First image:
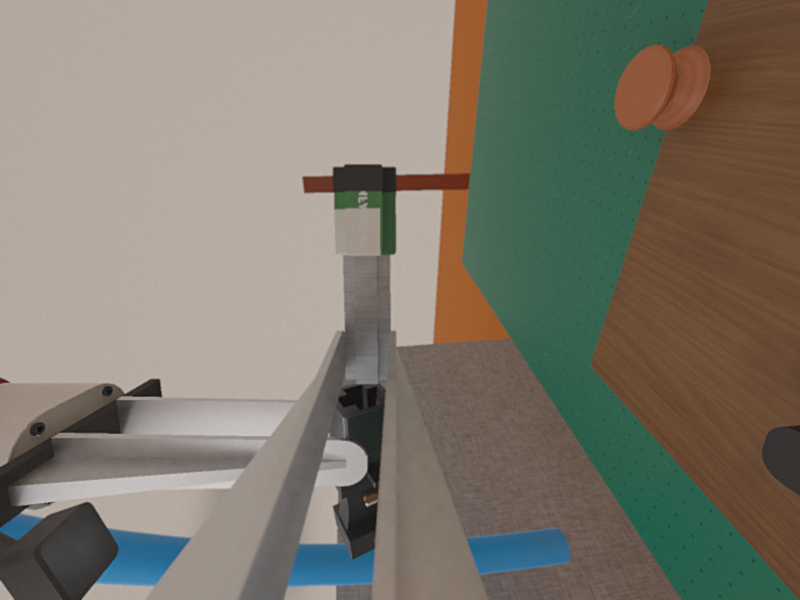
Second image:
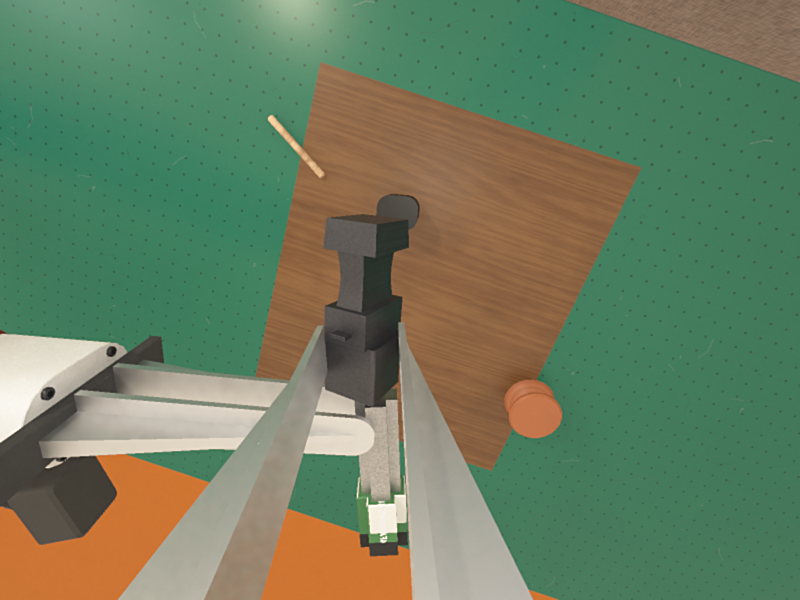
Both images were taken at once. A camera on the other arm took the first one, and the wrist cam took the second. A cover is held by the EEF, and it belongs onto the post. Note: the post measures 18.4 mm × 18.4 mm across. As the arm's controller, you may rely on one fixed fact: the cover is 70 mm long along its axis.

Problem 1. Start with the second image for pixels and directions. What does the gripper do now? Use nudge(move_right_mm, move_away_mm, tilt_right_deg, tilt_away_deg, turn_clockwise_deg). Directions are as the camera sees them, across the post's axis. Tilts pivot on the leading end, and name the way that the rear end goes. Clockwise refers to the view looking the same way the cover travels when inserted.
nudge(5.5, 2.6, -6, -1, -29)
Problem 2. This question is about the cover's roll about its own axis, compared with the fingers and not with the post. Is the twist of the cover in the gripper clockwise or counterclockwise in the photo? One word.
clockwise
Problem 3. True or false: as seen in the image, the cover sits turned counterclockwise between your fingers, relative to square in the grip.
False
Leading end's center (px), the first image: (361, 396)
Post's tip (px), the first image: (369, 375)
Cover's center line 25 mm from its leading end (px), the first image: (363, 448)
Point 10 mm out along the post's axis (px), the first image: (369, 397)
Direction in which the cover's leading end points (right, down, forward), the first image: [-0.02, -0.96, -0.27]
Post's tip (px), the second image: (376, 394)
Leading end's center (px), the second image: (362, 385)
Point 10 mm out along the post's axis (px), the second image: (374, 374)
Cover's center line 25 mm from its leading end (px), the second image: (364, 330)
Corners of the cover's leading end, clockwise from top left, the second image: (323, 389), (355, 366), (399, 381), (371, 407)
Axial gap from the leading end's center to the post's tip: 7 mm
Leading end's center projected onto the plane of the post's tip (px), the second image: (363, 399)
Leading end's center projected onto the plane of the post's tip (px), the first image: (360, 380)
